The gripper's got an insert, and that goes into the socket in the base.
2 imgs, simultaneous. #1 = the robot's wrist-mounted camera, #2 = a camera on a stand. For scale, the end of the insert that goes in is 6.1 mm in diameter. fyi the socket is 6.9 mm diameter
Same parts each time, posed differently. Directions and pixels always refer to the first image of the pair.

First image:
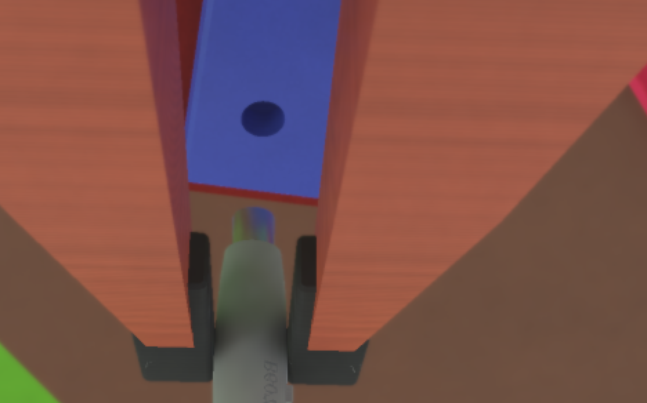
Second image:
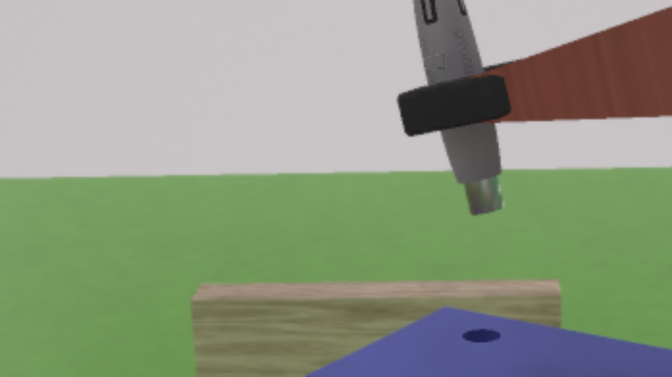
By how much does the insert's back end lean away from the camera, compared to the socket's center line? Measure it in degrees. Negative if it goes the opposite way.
14

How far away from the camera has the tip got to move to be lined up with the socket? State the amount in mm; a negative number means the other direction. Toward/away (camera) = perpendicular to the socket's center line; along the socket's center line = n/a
1

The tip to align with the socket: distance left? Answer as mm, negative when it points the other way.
-2
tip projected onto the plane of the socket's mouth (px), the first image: [251, 114]

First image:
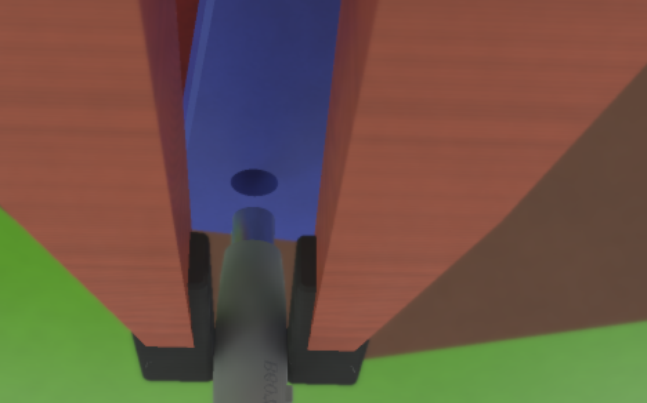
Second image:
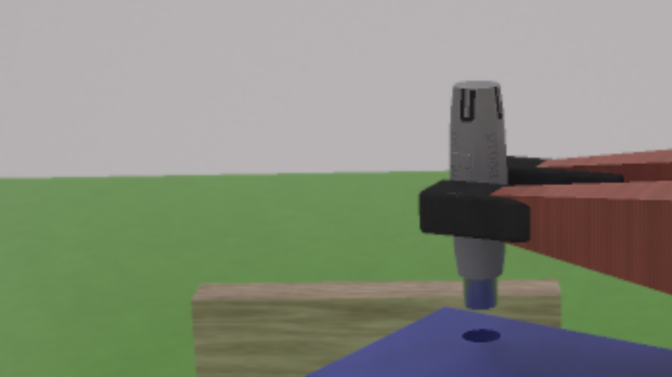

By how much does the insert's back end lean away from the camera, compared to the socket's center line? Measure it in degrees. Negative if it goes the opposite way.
0

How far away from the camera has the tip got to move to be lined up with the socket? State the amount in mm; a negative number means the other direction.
0

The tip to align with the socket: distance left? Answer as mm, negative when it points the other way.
0
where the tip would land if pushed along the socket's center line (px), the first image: [254, 183]

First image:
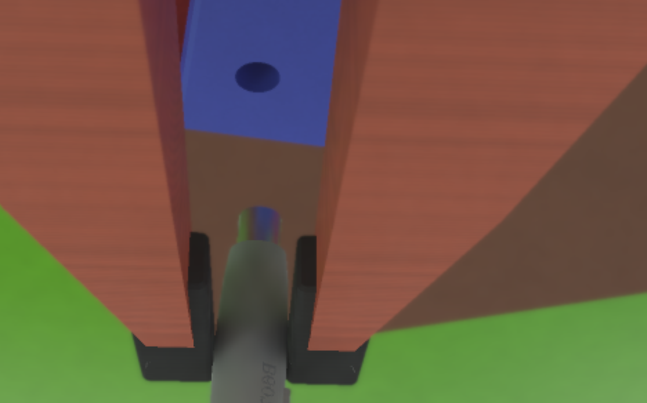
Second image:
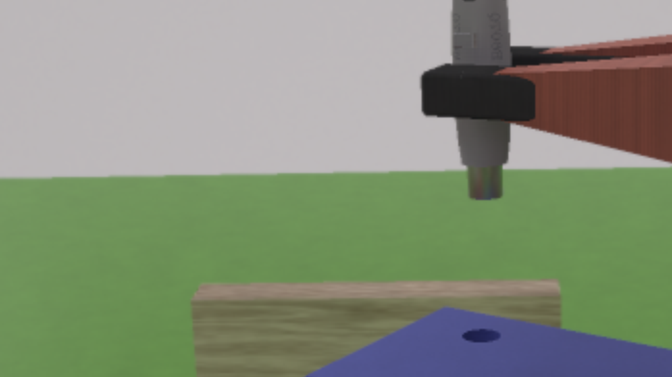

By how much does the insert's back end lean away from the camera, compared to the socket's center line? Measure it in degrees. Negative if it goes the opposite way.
2

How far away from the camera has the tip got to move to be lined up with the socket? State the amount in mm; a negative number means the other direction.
2

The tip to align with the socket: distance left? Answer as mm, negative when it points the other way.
1
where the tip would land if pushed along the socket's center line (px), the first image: [263, 70]

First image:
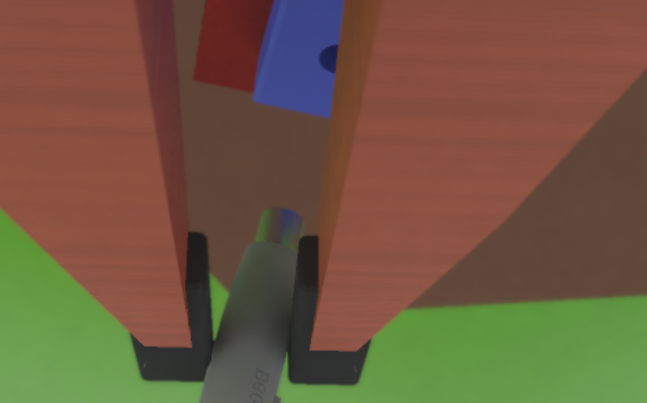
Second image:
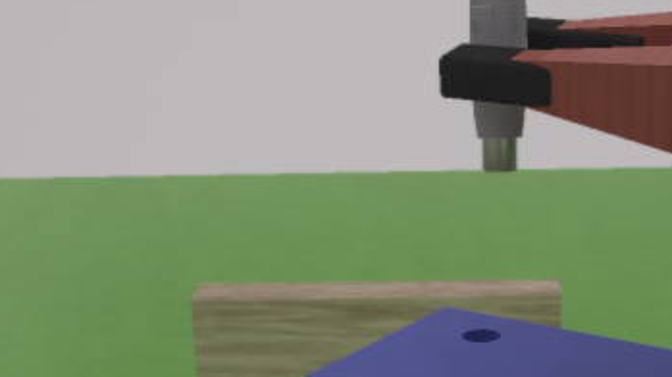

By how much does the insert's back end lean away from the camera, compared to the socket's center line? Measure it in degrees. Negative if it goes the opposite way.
3

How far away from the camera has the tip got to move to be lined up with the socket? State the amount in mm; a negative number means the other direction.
2

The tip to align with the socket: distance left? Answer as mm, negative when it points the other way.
-6
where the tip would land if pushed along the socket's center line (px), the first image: [303, 48]

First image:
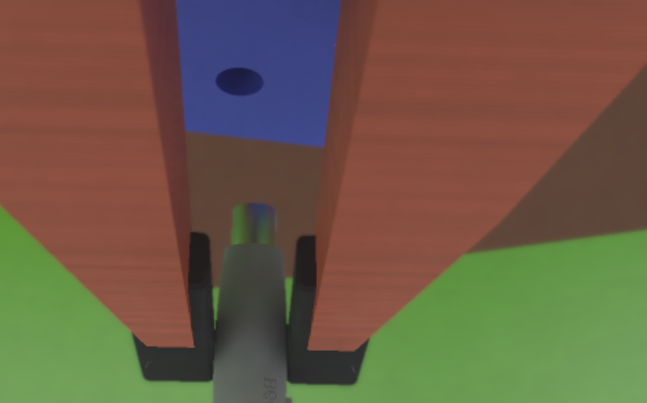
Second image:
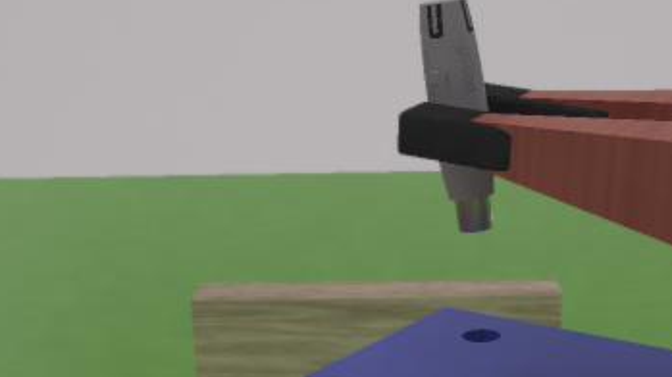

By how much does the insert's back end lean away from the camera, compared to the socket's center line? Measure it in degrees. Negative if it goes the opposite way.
8

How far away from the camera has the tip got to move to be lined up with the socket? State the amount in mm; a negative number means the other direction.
1

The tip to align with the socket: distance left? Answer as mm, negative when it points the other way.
3
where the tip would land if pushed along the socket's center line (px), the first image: [257, 80]
